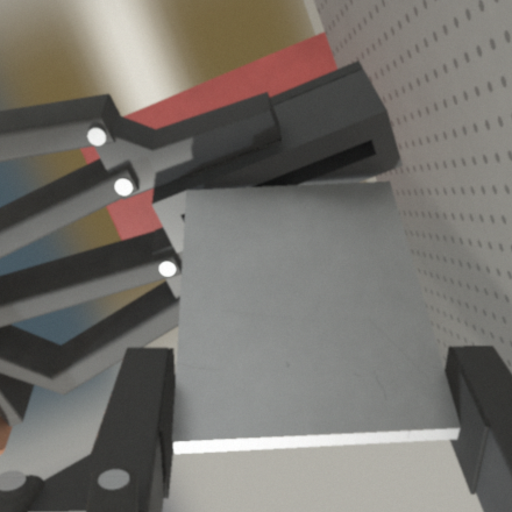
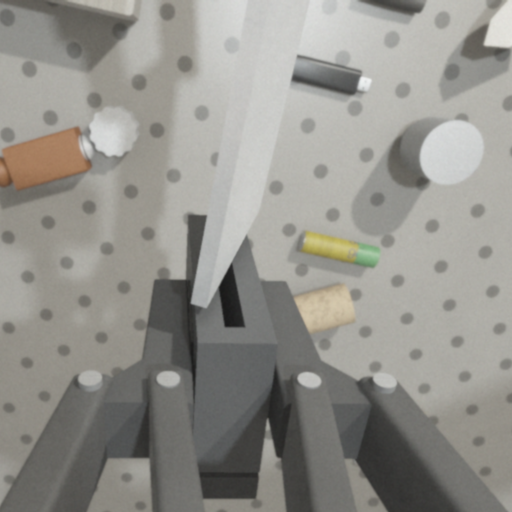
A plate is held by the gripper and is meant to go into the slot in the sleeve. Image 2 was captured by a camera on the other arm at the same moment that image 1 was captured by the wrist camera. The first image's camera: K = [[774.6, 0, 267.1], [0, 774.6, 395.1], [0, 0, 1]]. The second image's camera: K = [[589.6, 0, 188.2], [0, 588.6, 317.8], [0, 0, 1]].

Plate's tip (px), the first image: (288, 191)
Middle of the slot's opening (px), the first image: (276, 185)
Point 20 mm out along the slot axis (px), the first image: (283, 217)
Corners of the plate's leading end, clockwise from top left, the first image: (186, 190), (389, 180), (388, 192), (187, 201)
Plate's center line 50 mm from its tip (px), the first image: (301, 311)
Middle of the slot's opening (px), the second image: (224, 266)
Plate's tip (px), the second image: (229, 250)
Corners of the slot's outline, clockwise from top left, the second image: (208, 222), (223, 222), (245, 327), (224, 327)
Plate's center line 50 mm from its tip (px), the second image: (277, 32)
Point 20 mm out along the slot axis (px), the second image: (229, 188)
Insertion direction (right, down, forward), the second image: [-0.03, 0.85, 0.53]
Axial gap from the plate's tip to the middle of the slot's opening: 3.1 mm
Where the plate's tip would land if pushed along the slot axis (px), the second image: (229, 262)
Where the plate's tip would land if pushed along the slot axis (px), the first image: (287, 186)

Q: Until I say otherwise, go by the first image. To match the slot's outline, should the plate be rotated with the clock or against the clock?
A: against

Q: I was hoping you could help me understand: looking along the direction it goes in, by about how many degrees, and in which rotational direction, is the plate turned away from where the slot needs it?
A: 19° clockwise

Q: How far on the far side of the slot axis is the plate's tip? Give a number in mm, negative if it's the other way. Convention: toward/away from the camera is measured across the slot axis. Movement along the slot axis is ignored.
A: +1.0

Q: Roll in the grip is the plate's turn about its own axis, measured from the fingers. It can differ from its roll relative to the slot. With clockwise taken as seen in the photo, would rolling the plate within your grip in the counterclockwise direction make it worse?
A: Yes

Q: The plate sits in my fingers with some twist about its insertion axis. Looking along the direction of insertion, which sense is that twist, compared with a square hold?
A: Counterclockwise

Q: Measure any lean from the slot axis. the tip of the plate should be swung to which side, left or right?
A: left

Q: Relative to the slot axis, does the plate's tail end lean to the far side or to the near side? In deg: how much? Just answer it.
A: Far side, 7°

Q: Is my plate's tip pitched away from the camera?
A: No.

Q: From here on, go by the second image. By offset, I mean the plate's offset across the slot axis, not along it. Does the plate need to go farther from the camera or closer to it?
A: Closer to the camera, by 2.7 mm.
